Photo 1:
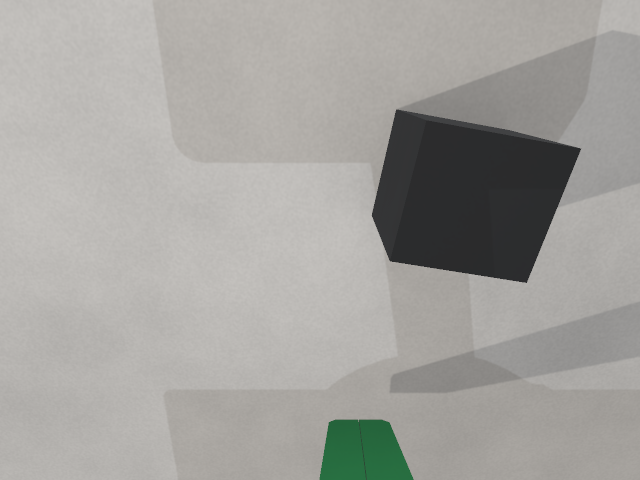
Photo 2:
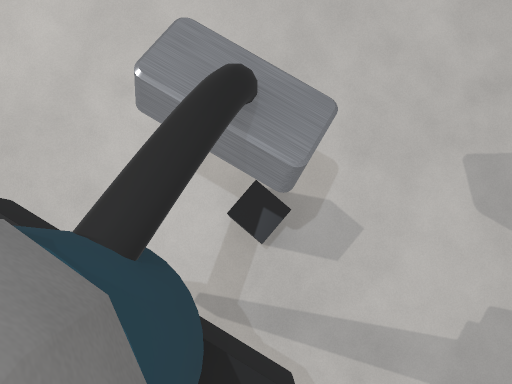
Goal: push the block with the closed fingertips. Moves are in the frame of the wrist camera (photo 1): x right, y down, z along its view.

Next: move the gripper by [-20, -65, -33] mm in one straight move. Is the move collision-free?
Yes
